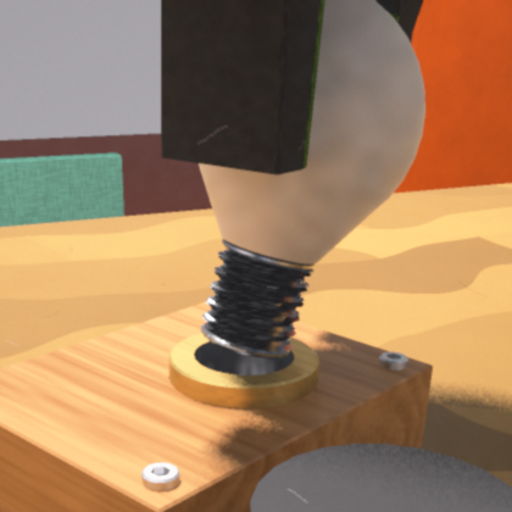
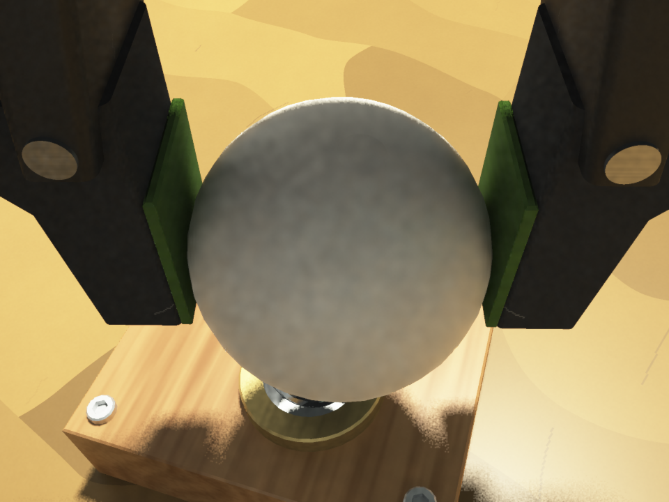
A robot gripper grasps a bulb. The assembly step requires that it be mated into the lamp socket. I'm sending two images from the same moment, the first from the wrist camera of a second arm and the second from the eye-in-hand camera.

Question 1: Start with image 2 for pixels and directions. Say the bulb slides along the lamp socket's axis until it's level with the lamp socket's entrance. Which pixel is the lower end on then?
x=313, y=370

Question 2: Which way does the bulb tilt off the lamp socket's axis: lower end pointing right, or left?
left

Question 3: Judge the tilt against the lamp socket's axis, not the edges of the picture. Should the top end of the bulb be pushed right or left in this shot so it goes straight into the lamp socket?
Left.

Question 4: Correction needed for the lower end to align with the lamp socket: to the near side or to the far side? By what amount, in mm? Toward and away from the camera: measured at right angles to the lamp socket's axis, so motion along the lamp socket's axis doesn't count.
0 mm

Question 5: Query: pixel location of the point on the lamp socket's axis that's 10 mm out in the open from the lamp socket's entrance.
x=305, y=340

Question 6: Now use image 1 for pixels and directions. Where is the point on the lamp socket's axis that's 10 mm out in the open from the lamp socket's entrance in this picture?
x=245, y=301

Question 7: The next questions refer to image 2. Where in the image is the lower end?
x=312, y=363

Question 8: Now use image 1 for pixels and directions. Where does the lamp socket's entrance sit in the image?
x=244, y=355

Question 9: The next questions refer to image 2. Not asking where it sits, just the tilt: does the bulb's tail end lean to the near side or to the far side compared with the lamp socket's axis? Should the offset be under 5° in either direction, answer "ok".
near side

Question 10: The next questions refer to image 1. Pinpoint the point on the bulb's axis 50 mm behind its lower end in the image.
x=325, y=40

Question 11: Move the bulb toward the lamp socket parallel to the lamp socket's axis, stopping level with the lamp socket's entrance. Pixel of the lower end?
x=243, y=354

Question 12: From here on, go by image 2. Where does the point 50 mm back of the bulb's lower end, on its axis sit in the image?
x=351, y=198

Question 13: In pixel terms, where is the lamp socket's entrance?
x=311, y=371

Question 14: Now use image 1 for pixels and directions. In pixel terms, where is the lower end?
x=244, y=343

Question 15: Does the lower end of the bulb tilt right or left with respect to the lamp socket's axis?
left

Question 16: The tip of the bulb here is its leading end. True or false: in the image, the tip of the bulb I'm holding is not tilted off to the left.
False
